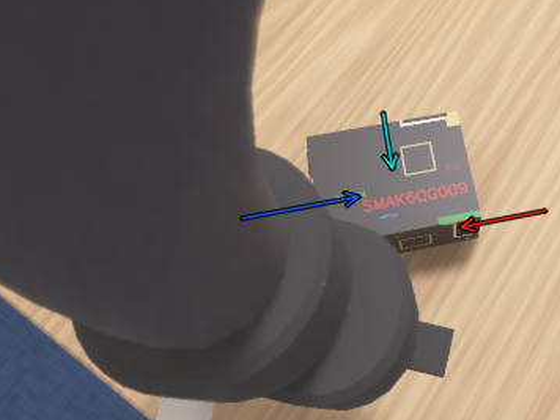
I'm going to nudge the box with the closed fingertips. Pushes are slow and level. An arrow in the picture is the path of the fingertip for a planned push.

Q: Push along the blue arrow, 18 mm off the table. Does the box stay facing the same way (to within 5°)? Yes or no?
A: Yes

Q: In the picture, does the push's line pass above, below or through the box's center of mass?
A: Through it

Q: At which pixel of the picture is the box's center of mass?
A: (393, 188)

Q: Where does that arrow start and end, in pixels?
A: From (242, 218) to (358, 196)
